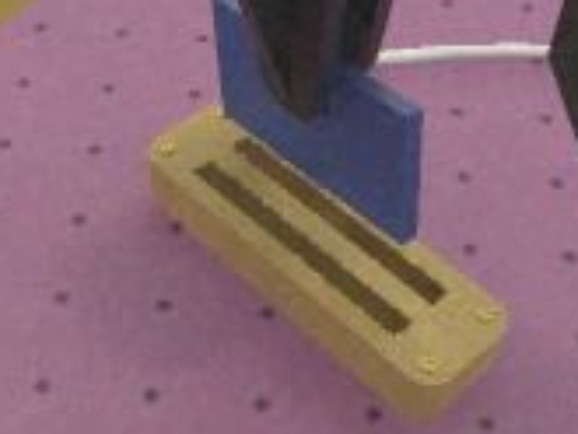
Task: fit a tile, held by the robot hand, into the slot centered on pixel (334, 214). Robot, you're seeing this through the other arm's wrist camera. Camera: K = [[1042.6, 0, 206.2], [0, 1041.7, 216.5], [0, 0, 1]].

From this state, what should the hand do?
Tilt the tile's top 7° right and 7° towards the camera, pivoting on its bottom. Roll it 7° counterclockwise, as seen from its top. Move the tile 7 mm right and 2 mm towards the camera. Then guide it straight in.
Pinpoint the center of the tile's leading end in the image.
(312, 170)
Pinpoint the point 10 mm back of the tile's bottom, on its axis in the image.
(310, 137)
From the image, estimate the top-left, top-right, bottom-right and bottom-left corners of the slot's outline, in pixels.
(232, 146), (248, 136), (449, 290), (432, 304)
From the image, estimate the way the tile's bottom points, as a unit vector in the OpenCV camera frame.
[0.09, 0.75, 0.66]
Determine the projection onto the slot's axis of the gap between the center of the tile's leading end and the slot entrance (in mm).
13 mm
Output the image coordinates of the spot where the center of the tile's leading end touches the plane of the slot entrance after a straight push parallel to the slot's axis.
(307, 204)
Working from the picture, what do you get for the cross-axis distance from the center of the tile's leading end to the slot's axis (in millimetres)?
7 mm
